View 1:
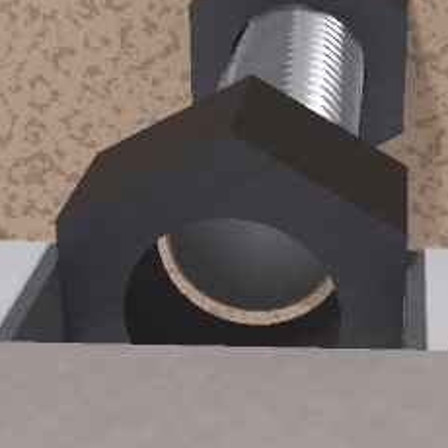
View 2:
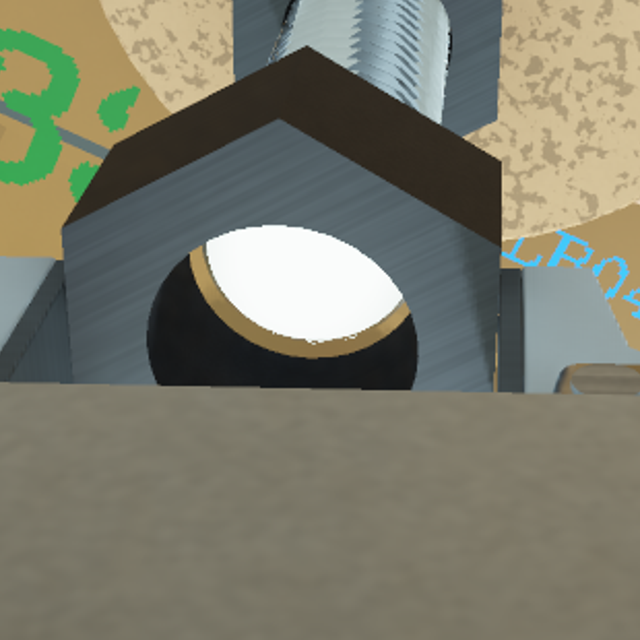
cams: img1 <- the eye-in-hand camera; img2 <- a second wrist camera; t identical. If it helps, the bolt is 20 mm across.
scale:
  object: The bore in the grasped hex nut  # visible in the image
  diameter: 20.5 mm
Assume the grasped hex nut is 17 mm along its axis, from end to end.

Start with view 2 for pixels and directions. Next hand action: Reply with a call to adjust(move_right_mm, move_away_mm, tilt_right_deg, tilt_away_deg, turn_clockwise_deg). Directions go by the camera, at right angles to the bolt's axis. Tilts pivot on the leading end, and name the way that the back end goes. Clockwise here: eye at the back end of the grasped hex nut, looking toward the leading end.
adjust(0.1, -0.1, 0, 0, 0)
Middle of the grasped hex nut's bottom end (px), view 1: (253, 240)
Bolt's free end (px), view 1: (253, 235)
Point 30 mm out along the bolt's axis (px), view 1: (212, 386)
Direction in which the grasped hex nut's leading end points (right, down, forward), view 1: [0.03, -0.42, 0.91]
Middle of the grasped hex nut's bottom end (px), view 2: (308, 252)
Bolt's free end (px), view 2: (311, 247)
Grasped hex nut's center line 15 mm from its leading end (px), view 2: (285, 337)
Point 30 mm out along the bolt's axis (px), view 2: (261, 434)
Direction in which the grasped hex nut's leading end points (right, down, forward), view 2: [0.03, -0.43, 0.90]
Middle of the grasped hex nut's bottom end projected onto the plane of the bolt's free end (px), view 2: (310, 247)
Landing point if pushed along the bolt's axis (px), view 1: (254, 235)
